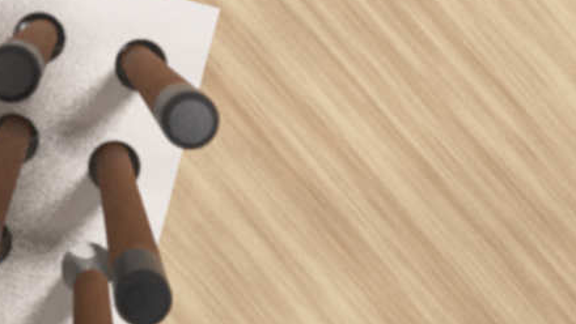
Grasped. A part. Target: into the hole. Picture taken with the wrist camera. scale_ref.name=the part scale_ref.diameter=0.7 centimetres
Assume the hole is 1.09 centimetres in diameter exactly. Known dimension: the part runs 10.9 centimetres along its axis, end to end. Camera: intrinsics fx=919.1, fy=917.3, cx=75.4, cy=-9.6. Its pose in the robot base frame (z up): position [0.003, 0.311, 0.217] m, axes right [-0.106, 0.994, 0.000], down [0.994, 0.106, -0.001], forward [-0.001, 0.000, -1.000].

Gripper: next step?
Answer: It's lined up and straight, so slide it straight in.
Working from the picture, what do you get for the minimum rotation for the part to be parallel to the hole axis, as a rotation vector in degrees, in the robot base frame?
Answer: [0, 0, 0]
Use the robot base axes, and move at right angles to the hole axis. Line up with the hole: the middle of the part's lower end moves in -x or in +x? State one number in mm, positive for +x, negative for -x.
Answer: +0.5
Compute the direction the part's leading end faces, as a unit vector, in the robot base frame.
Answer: [0.00, 0.00, -1.00]
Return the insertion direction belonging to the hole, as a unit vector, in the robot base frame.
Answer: [0.00, 0.00, -1.00]
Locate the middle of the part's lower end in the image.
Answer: [90, 267]
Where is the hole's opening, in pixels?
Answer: [87, 268]
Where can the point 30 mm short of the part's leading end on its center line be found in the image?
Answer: [92, 318]
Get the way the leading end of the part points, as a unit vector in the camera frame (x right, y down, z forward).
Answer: [0.00, 0.00, 1.00]
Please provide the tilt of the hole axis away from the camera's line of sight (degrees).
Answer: 17°
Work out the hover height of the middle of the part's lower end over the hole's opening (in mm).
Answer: 0.2 mm
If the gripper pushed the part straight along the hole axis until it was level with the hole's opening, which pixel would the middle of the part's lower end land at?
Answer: [90, 266]
